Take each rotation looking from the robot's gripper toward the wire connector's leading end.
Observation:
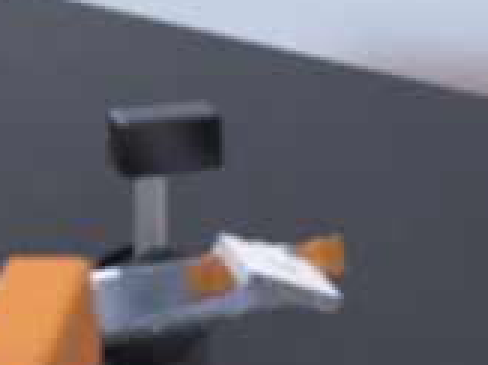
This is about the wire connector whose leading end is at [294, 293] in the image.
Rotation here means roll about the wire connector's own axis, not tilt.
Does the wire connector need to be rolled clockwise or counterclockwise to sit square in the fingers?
Clockwise
